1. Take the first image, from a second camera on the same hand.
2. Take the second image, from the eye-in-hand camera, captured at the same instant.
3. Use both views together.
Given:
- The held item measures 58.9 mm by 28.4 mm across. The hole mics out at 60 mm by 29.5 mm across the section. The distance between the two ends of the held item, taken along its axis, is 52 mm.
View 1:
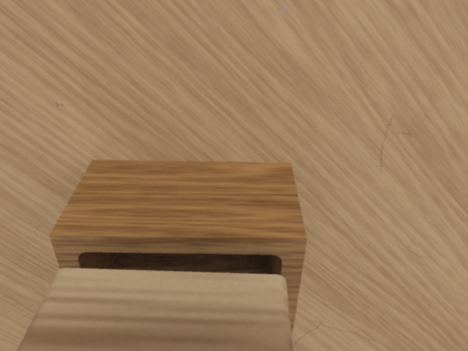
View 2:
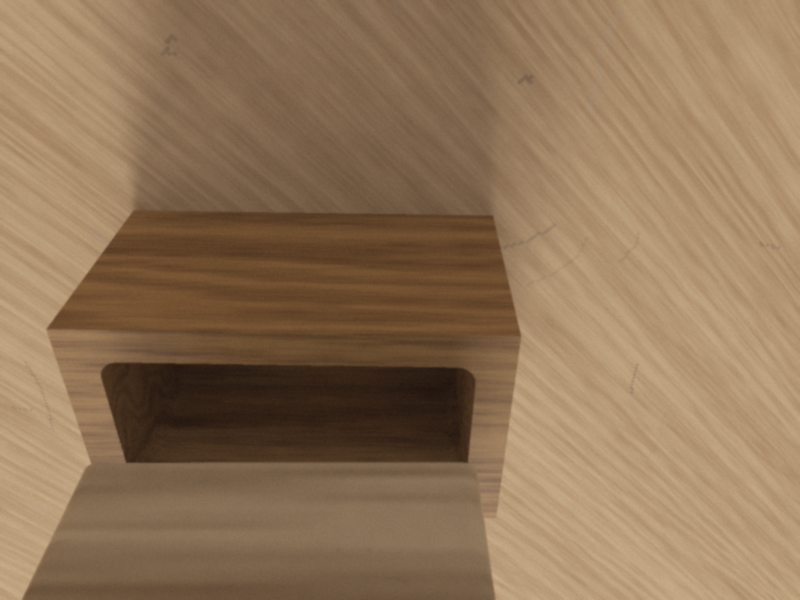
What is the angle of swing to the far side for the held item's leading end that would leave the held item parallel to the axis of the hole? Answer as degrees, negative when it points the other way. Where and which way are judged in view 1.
0

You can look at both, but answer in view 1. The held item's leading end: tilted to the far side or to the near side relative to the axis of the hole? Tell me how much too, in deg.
0°

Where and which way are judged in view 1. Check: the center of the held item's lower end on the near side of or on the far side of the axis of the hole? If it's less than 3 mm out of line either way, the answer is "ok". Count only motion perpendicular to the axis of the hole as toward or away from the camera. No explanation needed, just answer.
Near side

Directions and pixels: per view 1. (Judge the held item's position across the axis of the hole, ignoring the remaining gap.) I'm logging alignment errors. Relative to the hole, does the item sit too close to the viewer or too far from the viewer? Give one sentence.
It sits too close to the viewer.

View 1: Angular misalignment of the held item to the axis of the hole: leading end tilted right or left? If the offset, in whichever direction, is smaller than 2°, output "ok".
ok
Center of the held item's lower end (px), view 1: (174,307)
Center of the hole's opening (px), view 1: (182,288)
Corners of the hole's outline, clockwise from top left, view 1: (75,251), (283,254), (275,319), (94,317)
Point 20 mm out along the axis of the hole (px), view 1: (174,346)
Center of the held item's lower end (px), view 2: (287,525)
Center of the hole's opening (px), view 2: (293,433)
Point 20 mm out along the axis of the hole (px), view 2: (275,530)
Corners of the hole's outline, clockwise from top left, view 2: (96,362), (477,367), (464,494), (134,489)
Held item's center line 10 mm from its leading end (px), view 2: (279,580)
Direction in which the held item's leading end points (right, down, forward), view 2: [-0.01, -0.55, 0.83]
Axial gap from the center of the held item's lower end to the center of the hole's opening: 13 mm
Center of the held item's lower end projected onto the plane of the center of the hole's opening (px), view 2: (298,463)
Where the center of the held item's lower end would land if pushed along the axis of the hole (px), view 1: (179,271)

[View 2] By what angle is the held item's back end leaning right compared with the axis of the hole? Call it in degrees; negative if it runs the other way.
+1

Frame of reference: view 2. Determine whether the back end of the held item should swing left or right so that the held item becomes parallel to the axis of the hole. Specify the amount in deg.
1° left

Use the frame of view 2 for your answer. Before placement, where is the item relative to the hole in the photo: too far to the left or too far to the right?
It's too far to the right.

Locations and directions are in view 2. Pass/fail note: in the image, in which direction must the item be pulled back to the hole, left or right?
Left
